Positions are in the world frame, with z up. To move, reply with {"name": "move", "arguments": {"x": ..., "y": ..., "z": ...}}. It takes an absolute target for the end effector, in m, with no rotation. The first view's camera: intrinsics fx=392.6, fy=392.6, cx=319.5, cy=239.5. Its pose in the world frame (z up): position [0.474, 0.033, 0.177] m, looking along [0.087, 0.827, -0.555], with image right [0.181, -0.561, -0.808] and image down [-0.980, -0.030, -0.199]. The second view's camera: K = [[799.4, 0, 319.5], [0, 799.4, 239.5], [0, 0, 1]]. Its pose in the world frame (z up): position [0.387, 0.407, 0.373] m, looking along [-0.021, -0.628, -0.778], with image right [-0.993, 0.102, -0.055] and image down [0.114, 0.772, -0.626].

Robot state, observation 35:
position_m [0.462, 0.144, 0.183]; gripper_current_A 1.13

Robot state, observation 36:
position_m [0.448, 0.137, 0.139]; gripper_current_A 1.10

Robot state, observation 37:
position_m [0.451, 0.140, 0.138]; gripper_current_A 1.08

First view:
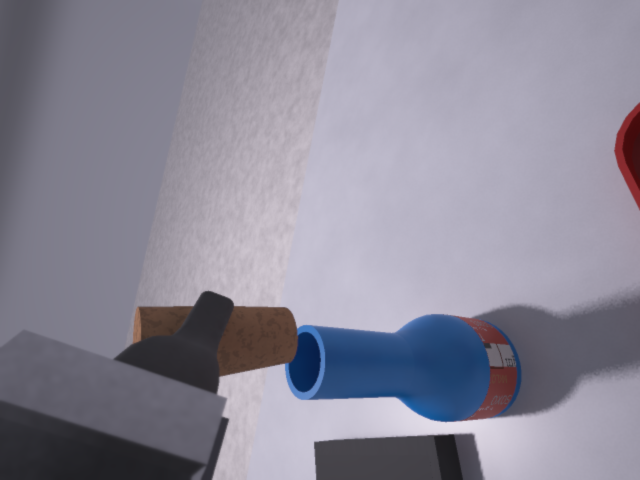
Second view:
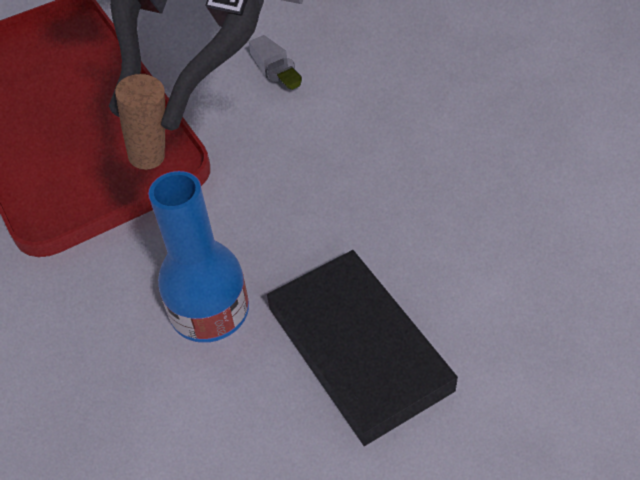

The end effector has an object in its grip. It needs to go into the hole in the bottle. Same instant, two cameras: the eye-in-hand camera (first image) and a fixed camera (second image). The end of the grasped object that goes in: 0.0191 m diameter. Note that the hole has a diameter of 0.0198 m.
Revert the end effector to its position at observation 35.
{"name": "move", "arguments": {"x": 0.462, "y": 0.144, "z": 0.183}}
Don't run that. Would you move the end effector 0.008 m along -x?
{"name": "move", "arguments": {"x": 0.443, "y": 0.140, "z": 0.138}}
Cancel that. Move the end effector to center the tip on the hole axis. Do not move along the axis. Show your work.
Now at [0.451, 0.140, 0.138]
Move by [-0.010, 0.010, 0.000]
x: 0.451 - 0.010 = 0.441
y: 0.140 + 0.010 = 0.150
z: 0.138 + 0.000 = 0.138
=> {"name": "move", "arguments": {"x": 0.441, "y": 0.150, "z": 0.138}}
